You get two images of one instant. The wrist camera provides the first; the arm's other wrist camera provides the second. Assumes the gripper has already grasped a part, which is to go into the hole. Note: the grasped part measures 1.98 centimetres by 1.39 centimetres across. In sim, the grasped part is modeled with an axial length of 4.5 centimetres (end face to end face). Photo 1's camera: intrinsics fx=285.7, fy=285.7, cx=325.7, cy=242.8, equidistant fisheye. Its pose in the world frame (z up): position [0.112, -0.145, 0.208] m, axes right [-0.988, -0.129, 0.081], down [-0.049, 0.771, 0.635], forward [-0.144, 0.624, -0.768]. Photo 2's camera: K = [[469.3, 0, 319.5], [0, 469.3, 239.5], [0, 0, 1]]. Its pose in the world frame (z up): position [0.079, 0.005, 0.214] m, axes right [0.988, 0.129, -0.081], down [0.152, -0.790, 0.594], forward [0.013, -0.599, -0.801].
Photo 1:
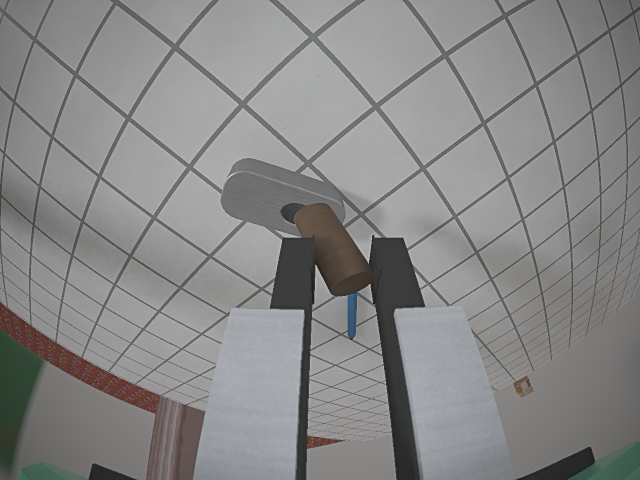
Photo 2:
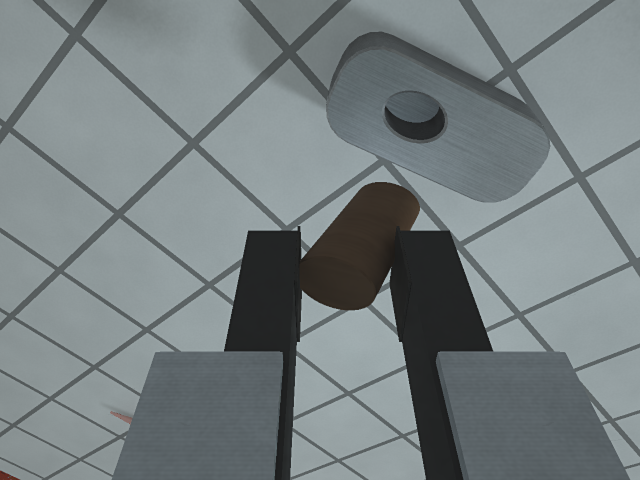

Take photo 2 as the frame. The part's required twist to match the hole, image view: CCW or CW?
CW
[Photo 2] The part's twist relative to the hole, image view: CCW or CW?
CCW
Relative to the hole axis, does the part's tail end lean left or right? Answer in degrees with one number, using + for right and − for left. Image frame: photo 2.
-16
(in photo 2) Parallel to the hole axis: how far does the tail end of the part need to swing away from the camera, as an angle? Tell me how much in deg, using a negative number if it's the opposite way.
10
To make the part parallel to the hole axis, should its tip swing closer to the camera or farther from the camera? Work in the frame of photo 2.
Closer
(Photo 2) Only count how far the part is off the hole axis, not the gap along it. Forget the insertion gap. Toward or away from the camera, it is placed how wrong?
Too far away from the camera
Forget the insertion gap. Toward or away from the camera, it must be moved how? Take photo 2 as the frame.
Toward the camera
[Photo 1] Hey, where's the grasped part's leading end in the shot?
[312, 214]
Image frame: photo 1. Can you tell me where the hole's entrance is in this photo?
[298, 215]
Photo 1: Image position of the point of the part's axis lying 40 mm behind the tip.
[348, 274]
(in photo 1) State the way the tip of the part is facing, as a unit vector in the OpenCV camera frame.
[-0.38, -0.66, 0.64]
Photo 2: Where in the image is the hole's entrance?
[414, 117]
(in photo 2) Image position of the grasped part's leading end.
[387, 203]
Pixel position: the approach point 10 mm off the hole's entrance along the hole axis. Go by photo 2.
[417, 130]
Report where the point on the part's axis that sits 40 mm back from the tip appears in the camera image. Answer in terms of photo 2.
[341, 272]
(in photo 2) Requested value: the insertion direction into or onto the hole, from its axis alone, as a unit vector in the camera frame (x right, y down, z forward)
[0.08, -0.59, 0.80]
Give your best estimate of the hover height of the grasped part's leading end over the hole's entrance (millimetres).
25.3 mm
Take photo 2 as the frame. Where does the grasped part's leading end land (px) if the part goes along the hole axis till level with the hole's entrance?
[385, 164]
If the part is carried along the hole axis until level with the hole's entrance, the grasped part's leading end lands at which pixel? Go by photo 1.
[310, 189]
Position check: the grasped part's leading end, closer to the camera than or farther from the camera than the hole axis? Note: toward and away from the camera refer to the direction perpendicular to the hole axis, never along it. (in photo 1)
Closer
